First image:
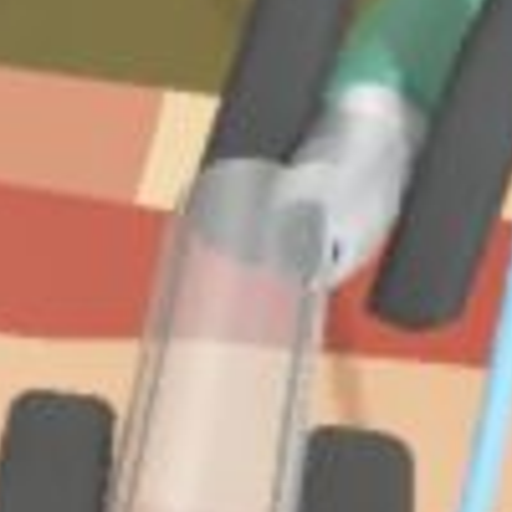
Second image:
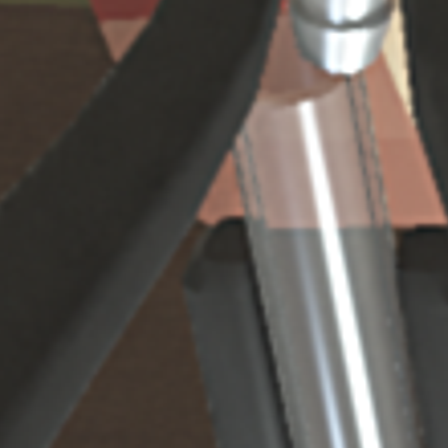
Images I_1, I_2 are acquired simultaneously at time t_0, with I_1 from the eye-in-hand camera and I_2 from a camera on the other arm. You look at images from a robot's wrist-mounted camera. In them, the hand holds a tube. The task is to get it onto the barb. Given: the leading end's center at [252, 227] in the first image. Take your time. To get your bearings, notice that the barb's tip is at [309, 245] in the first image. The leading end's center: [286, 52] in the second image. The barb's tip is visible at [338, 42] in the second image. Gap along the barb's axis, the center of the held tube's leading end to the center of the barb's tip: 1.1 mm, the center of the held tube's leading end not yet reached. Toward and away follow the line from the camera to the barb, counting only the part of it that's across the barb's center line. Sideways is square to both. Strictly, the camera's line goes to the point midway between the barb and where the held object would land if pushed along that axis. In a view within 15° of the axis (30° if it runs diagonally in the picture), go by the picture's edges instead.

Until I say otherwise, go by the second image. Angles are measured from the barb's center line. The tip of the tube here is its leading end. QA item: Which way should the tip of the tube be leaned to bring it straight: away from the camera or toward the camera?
The tip should be leaned 2.0° away from the camera.
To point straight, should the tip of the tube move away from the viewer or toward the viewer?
away
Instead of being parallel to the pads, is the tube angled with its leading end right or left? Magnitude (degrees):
right, 2.2°
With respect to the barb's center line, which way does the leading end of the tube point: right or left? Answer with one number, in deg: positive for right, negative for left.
-11.4
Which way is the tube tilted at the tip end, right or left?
Left
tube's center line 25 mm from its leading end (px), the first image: [209, 466]
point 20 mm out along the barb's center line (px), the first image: [218, 397]
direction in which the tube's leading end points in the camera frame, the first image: [0.15, -0.42, 0.90]
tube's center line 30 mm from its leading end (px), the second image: [346, 365]
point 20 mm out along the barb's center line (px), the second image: [322, 263]
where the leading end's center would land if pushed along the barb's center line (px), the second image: [287, 40]
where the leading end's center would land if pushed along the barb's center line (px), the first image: [256, 220]
